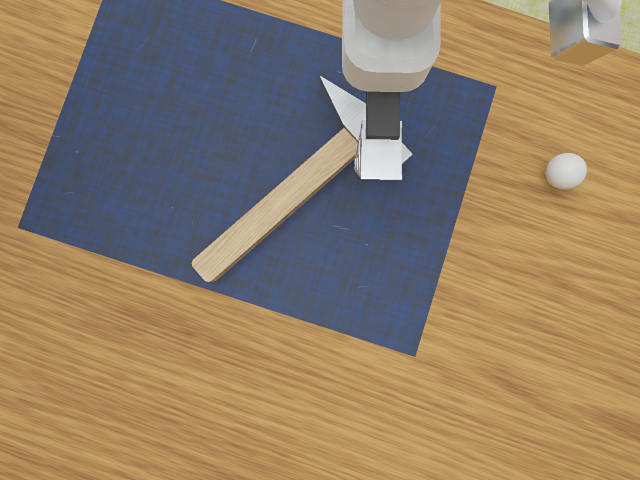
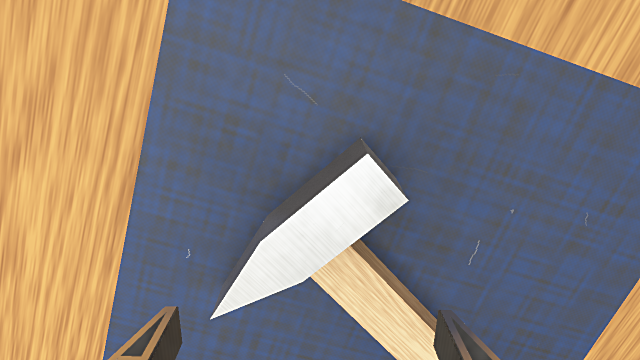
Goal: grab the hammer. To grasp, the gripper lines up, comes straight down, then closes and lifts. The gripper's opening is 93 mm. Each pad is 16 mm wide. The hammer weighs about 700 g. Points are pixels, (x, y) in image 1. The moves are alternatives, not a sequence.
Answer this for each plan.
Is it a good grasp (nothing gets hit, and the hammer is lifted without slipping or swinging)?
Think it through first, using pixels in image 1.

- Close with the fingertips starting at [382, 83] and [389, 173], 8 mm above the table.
Way in: a finger hits the hammer at [396, 168].
Answer: No

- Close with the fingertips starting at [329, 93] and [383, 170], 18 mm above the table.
Way in: a finger hits the hammer at [392, 163].
Answer: No
